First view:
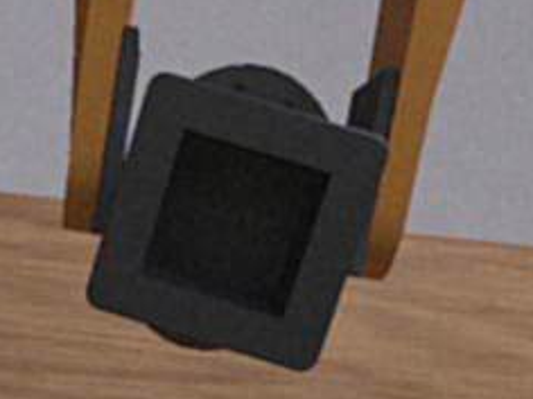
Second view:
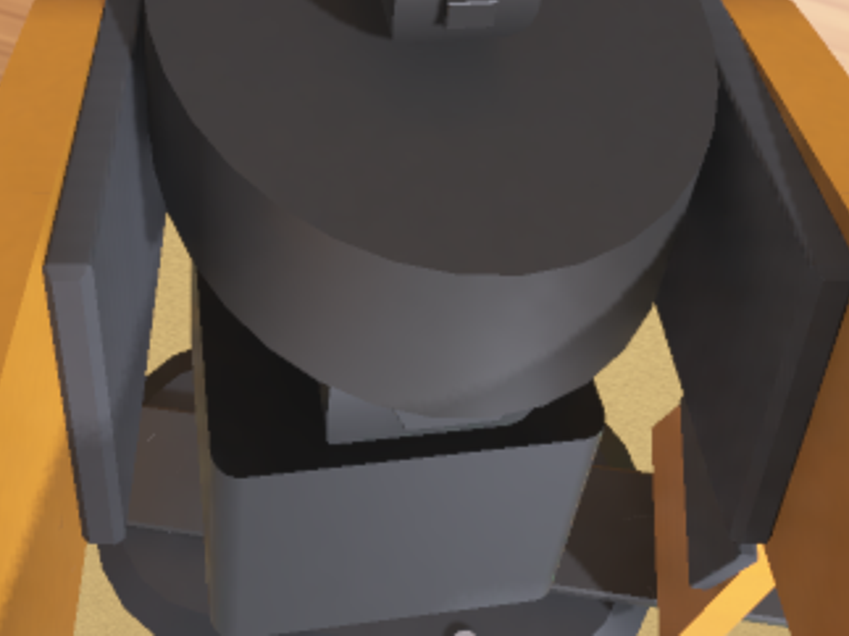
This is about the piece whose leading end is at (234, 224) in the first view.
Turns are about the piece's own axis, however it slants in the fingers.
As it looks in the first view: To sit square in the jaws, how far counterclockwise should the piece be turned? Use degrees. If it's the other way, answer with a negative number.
8

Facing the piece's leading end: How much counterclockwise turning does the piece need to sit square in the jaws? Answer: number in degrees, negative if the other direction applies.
8

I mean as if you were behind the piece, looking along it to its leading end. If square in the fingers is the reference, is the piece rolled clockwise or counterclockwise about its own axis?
Counterclockwise

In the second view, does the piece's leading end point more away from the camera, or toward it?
Away

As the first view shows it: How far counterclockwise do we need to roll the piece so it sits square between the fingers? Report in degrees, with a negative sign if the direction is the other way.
8
